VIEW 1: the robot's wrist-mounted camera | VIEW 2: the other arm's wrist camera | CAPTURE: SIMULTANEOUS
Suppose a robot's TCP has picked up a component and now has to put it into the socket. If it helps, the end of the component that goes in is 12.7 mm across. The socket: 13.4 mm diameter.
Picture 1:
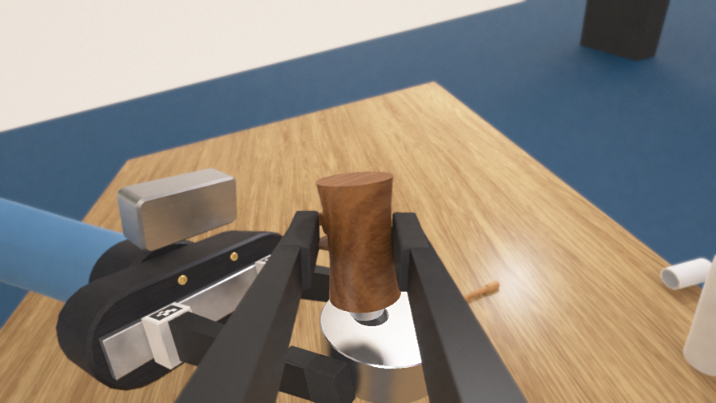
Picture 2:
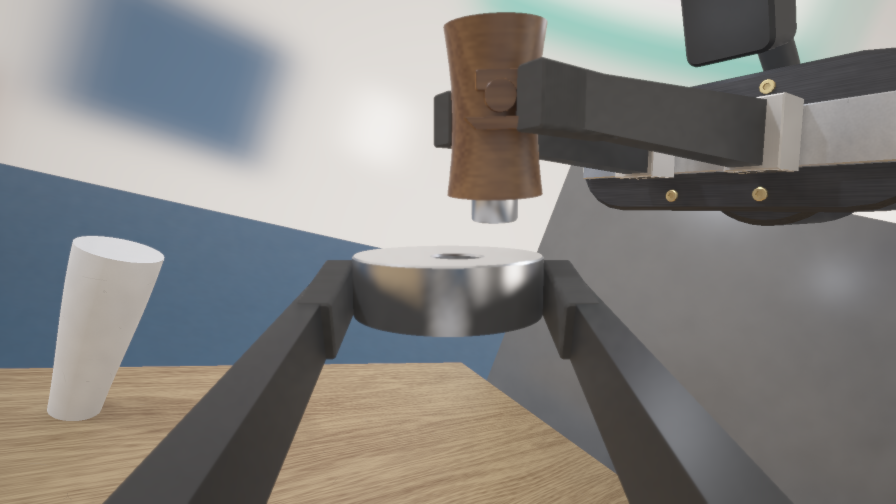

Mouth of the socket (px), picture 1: [370, 314]
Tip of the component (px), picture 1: [366, 311]
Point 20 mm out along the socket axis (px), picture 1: [372, 270]
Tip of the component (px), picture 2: [494, 219]
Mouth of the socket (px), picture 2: [457, 256]
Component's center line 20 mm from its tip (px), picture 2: [494, 144]
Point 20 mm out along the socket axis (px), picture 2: [457, 180]
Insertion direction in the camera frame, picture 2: [0.00, 0.99, 0.10]
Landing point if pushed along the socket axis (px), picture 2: [494, 254]
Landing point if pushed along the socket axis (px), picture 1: [366, 333]
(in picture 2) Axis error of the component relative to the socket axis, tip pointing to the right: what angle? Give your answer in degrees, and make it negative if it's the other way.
+1
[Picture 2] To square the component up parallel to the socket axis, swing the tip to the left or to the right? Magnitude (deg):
1 degree left
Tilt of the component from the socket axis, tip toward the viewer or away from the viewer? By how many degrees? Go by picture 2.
8 degrees away
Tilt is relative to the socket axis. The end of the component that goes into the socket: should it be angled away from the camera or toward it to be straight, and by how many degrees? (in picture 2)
Toward the camera, 8°
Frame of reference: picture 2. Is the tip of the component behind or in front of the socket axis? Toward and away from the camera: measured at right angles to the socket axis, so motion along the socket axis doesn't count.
Behind
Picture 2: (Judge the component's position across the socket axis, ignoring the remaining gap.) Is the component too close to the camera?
No.
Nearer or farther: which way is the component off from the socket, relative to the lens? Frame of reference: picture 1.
Nearer
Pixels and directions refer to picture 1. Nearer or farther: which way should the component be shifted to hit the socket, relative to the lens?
Farther
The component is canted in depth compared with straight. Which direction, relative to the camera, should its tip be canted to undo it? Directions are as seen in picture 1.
Away from the camera
